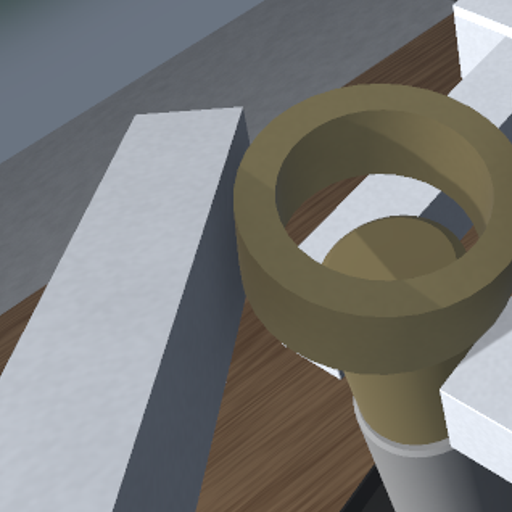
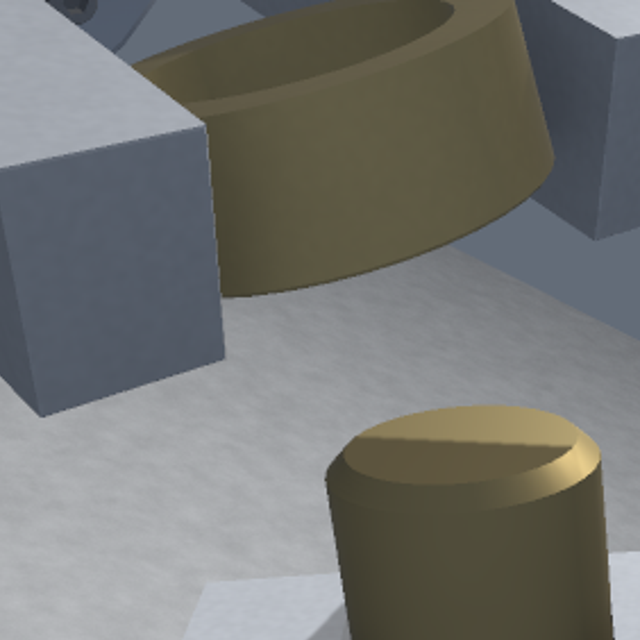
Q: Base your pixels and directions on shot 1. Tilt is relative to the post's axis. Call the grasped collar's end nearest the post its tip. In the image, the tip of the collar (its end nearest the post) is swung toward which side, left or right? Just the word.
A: left
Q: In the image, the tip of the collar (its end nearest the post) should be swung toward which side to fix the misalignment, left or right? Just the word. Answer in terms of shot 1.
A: right
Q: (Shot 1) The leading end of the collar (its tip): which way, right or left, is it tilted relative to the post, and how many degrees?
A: Left, 12°
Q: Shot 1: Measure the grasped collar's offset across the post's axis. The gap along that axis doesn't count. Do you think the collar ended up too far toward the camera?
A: Yes
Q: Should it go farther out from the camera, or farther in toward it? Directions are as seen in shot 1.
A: Farther out from the camera, 7.8 mm.
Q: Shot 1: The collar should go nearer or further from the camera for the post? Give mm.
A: Further, 7.8 mm.
